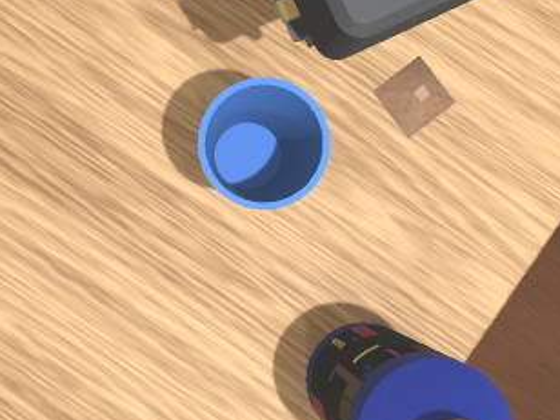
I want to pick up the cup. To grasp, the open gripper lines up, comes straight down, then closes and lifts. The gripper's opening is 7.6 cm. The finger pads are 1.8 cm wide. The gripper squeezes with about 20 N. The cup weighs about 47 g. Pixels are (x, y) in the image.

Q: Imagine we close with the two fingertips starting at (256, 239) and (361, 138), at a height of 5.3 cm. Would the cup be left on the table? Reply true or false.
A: true
